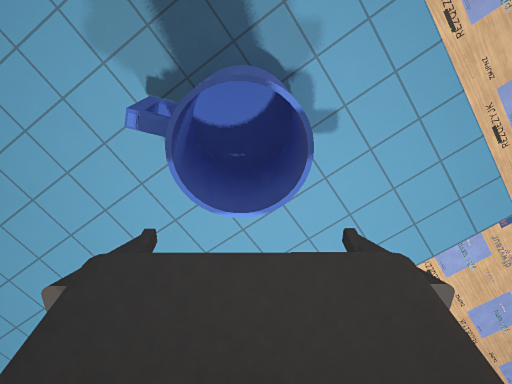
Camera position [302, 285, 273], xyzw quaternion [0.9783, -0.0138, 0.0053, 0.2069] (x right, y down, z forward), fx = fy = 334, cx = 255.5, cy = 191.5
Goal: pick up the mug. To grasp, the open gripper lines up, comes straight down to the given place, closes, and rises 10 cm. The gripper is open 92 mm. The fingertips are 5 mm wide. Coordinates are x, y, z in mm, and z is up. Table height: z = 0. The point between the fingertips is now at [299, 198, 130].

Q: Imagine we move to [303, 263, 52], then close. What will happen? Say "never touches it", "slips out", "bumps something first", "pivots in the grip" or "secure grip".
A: slips out

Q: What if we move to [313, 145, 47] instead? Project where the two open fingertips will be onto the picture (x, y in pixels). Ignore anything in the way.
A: [212, 237] and [328, 237]

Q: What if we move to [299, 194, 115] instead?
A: [165, 227] and [334, 227]
